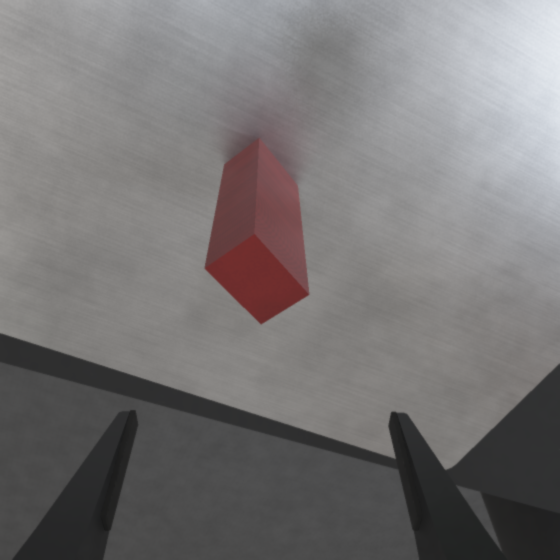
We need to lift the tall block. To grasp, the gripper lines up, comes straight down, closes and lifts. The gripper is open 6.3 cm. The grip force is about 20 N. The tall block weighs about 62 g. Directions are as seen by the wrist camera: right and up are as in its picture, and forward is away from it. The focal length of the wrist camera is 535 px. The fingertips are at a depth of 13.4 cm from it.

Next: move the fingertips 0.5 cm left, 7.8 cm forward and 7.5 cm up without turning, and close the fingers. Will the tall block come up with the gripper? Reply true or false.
false

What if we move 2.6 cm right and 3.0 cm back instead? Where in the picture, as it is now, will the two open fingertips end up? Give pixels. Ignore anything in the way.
(233, 457) and (556, 458)

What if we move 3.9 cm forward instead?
(169, 386) and (364, 387)

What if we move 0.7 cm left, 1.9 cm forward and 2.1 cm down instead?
(128, 474) and (350, 474)
